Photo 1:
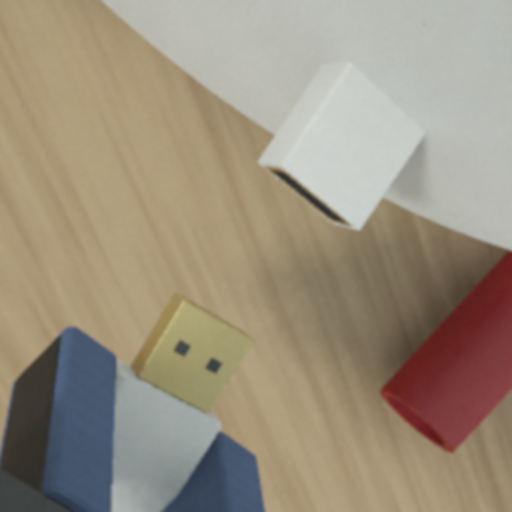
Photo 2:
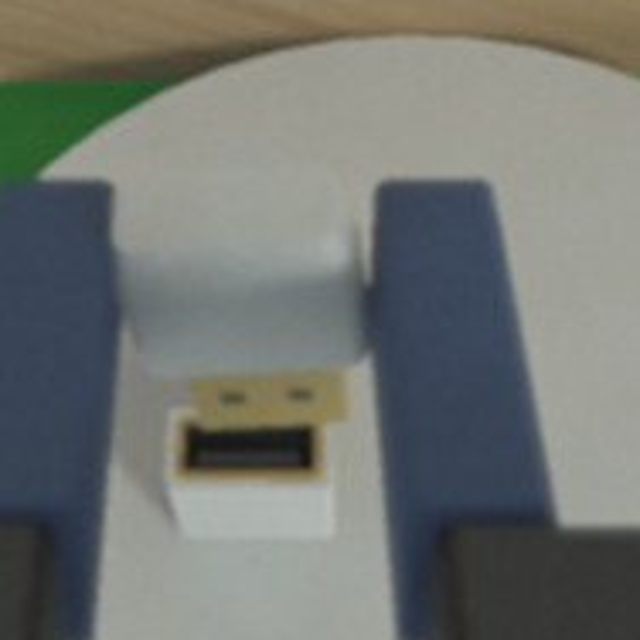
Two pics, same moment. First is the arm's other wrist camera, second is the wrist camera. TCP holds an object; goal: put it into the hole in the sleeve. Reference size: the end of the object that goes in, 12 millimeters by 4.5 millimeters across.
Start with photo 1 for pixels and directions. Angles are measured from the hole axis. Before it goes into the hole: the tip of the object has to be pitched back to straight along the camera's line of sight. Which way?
Away from the lens

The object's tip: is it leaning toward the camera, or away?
toward

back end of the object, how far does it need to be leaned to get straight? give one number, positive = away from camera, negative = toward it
-5.2°

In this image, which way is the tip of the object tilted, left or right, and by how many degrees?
Left, 2.1 degrees

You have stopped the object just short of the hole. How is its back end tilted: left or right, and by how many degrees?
Right, 2.1°

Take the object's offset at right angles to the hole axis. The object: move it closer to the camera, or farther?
Farther

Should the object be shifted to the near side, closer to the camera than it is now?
No

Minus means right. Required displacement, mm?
-1 mm
